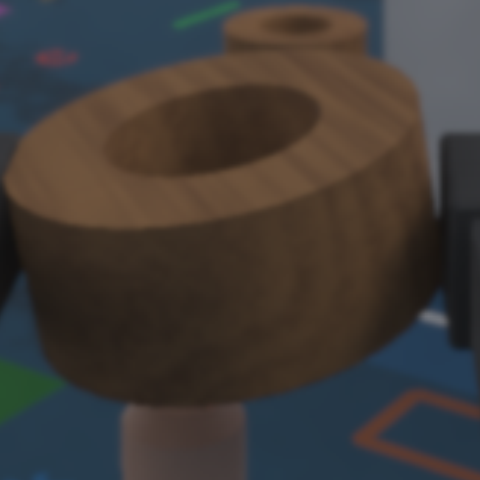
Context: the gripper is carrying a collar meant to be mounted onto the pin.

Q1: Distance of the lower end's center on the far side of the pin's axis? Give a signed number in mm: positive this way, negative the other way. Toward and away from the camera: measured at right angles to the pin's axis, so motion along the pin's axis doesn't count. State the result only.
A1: +4

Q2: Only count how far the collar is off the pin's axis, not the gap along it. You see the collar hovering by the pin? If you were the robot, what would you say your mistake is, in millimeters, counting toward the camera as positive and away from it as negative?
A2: -4 mm

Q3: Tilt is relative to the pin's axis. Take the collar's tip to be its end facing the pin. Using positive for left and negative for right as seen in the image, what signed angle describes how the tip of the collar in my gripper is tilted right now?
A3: -9°

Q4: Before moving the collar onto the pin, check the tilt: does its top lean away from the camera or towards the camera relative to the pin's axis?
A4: Towards

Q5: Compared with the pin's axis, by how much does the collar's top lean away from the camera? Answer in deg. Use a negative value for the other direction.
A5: -3

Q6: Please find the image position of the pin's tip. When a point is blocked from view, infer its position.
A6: [183, 395]

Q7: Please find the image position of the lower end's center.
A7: [243, 291]

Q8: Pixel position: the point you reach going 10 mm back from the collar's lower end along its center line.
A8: [223, 186]

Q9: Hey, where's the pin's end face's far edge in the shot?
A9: [183, 377]

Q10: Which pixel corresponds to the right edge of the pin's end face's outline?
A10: [221, 393]

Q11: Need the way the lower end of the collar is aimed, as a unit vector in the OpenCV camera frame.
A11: [0.15, 0.96, 0.23]

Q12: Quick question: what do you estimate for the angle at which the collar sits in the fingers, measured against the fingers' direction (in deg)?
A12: 86

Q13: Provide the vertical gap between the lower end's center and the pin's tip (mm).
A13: 8

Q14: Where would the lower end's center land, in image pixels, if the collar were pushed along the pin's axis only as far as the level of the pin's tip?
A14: [244, 372]
